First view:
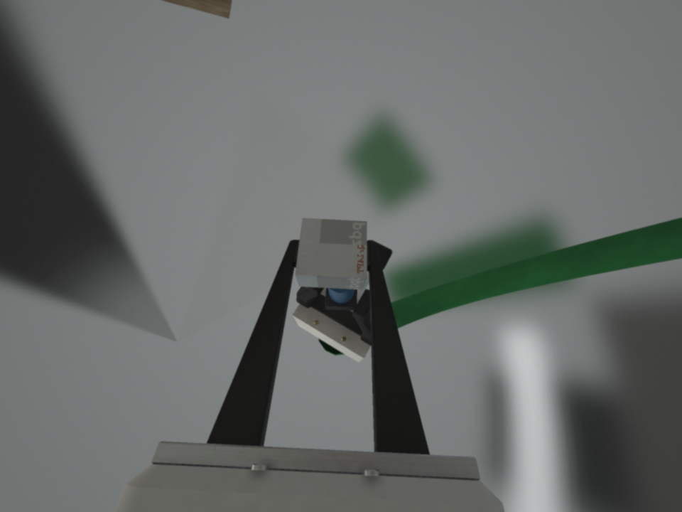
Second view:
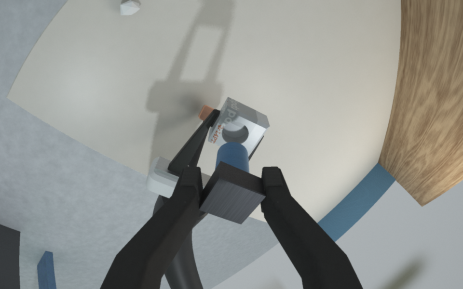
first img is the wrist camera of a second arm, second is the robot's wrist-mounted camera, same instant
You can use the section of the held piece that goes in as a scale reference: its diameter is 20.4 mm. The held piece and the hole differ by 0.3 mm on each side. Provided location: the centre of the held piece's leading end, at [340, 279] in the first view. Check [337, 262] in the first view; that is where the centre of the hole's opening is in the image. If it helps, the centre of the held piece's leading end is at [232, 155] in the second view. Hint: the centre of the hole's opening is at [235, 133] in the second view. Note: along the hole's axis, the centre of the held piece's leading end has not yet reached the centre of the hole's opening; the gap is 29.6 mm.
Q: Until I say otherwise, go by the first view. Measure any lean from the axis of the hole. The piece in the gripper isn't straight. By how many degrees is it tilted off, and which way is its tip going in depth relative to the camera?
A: 3°, tip toward the camera

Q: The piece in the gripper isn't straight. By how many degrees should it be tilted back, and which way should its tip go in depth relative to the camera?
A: 3°, tip away from the camera

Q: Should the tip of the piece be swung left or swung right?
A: It should be swung right.

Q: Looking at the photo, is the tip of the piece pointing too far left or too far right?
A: It's pointing too far left.

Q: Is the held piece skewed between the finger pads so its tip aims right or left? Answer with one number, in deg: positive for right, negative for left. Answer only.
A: -1
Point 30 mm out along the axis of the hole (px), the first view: [336, 279]
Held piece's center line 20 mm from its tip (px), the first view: [341, 287]
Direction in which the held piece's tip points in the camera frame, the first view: [-0.03, -0.39, -0.92]
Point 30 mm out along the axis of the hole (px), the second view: [235, 157]
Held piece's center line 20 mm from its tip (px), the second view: [232, 174]
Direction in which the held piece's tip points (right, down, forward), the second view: [0.02, -0.51, 0.86]
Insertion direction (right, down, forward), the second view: [0.00, -0.57, 0.82]
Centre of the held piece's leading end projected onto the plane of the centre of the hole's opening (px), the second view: [232, 132]
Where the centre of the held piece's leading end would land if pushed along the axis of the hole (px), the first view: [341, 261]

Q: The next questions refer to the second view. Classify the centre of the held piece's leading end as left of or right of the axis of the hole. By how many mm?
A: 2.1 mm left
